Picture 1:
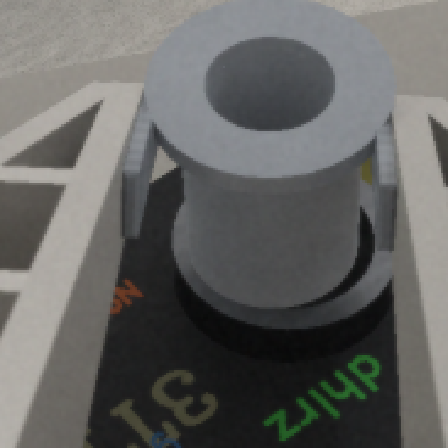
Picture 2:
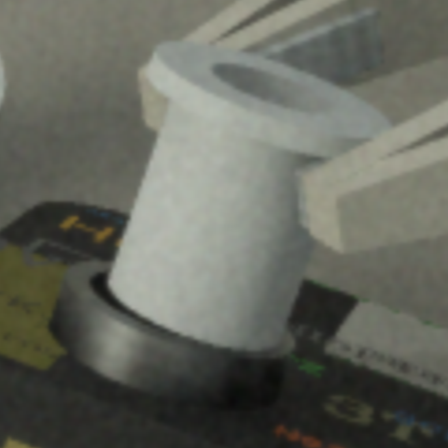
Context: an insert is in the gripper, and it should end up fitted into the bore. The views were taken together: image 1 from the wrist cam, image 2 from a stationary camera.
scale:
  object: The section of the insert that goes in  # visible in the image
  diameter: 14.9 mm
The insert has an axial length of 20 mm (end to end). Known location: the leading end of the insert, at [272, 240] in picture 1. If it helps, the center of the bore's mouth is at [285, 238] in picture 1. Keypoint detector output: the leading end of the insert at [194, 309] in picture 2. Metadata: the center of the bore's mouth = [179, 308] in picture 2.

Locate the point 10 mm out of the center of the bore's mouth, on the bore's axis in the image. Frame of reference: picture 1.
[289, 162]

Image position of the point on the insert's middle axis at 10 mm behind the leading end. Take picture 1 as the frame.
[271, 164]

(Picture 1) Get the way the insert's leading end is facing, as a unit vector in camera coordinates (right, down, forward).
[0.05, 0.70, 0.71]

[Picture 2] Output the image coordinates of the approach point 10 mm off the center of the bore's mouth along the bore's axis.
[214, 197]

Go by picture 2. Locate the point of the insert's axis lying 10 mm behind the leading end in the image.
[233, 199]

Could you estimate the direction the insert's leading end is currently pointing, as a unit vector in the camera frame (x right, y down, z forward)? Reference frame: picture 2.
[-0.29, 0.92, 0.25]

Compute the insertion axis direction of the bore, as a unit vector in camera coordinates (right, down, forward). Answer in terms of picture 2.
[-0.26, 0.94, 0.23]

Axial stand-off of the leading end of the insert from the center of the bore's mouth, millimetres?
0 mm

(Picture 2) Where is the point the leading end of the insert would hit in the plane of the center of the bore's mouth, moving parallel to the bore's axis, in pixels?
[192, 314]

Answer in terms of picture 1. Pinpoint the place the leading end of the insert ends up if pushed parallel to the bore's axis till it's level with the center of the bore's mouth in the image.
[272, 243]

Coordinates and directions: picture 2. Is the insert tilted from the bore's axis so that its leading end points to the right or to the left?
left

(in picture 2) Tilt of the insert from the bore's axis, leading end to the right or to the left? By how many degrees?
2° left

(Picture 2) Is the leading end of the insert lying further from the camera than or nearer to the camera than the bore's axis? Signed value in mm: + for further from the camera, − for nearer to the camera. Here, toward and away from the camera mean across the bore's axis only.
0

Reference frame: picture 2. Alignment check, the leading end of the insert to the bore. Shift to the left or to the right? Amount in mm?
1 mm left

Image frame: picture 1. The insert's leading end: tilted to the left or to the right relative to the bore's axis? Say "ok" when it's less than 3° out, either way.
ok

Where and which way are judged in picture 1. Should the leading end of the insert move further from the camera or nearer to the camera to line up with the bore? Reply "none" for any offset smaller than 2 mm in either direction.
none

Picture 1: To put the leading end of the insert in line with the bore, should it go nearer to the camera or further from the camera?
further
